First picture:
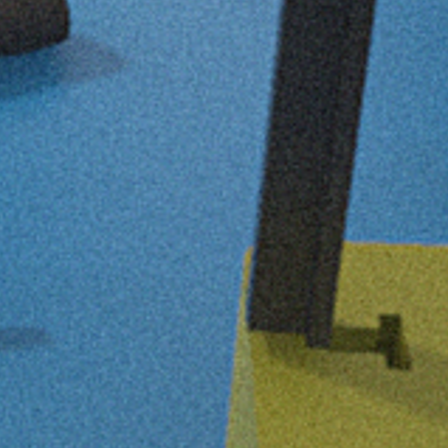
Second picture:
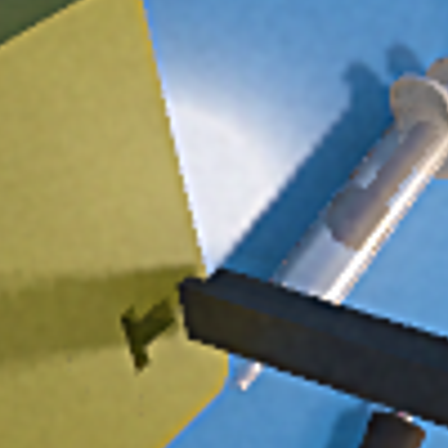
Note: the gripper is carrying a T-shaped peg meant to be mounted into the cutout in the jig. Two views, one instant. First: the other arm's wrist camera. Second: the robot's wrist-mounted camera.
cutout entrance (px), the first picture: (366, 340)
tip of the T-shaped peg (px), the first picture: (285, 322)
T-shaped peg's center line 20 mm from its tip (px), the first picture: (306, 155)
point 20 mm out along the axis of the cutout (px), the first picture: (388, 185)
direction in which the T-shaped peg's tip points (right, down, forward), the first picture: [-0.08, 0.93, 0.35]
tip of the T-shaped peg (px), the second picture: (201, 294)
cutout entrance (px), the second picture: (150, 326)
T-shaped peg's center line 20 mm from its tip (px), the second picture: (331, 336)
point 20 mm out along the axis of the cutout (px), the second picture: (279, 355)
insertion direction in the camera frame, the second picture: [-0.90, -0.18, 0.40]
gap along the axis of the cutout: 1.7 mm
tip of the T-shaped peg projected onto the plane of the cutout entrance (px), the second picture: (191, 292)
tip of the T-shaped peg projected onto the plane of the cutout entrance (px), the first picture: (284, 335)
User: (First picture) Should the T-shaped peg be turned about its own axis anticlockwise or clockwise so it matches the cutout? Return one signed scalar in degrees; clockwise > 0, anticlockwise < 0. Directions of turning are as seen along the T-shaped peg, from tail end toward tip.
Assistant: 0.0
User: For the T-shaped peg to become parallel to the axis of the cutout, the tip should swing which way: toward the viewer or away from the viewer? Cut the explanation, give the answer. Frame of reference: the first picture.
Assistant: away
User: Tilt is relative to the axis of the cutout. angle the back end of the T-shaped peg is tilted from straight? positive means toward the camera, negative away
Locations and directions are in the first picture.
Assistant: -6.1°
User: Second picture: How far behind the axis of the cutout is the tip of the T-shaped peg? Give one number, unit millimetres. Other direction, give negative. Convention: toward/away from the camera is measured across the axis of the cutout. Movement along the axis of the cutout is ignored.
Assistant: 6.8
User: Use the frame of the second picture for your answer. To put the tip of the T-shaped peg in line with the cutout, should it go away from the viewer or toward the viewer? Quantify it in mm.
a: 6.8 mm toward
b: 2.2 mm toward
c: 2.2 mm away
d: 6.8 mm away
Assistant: a
